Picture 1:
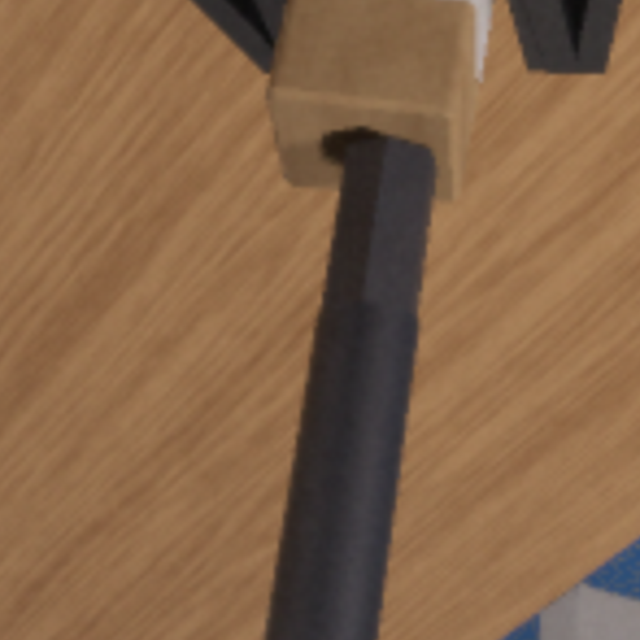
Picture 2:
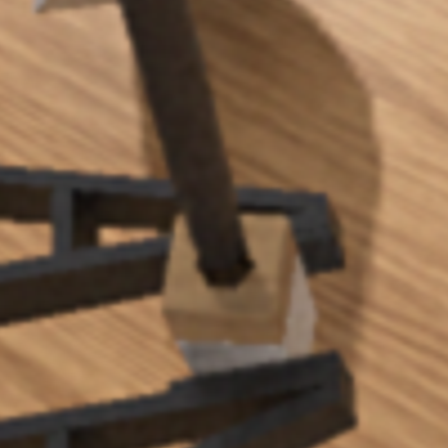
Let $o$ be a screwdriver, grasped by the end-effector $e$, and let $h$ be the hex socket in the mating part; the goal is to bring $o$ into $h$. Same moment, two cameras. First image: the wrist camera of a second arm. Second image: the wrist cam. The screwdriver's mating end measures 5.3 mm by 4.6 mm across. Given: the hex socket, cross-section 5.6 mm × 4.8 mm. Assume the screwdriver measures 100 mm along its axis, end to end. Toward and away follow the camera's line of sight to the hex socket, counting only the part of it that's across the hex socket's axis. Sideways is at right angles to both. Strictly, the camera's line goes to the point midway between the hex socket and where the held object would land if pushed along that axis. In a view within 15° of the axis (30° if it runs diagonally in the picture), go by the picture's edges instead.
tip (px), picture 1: [393, 153]
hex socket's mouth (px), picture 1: [366, 152]
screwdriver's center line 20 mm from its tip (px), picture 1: [340, 506]
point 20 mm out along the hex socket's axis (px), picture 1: [296, 498]
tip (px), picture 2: [219, 246]
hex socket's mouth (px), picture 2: [225, 263]
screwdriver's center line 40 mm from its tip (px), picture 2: [162, 33]
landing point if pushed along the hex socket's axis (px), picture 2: [220, 247]
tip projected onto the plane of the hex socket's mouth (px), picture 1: [394, 149]
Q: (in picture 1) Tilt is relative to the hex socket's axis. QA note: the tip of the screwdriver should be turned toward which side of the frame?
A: Right
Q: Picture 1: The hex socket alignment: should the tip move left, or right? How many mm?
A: left, 1 mm
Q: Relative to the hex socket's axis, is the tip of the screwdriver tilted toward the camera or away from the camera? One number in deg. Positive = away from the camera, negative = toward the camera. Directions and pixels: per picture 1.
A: -2
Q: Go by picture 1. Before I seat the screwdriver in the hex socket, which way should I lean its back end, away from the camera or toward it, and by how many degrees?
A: Toward the camera, by 2 degrees.
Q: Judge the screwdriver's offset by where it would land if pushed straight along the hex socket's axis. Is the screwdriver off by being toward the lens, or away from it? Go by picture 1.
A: Toward the lens, 1 mm.
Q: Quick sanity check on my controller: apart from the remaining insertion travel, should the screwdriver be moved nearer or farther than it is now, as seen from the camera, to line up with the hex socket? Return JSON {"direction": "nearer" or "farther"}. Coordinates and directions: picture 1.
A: {"direction": "farther"}
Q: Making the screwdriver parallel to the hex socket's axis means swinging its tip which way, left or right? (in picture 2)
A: right
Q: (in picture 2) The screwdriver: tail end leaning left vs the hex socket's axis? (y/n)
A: no
